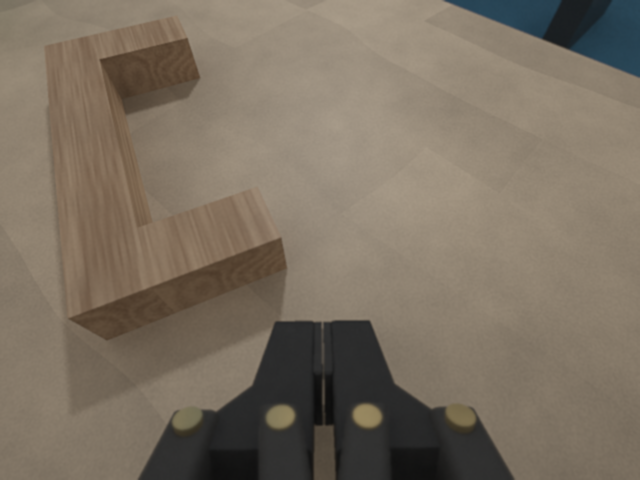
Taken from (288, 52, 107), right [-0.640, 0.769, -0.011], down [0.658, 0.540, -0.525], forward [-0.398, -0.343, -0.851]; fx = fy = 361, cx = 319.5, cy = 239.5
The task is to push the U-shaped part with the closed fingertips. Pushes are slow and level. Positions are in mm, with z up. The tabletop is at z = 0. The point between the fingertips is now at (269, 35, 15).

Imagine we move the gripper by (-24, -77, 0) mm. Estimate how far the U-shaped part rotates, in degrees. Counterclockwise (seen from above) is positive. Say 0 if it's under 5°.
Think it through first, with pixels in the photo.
The push goes from (322, 345) to (197, 152).
In the photo, it goes mostly up.
The center of mass is at (127, 149). Projected to the push's height, it's at (120, 138).
The push's line passes right of the center of mass.
Pushing up, right of the center of mass, turns it counterclockwise.
Answer: 7

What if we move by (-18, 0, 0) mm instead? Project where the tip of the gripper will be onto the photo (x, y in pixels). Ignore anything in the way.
(365, 293)

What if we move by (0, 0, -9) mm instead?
(323, 354)

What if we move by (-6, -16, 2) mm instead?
(293, 288)
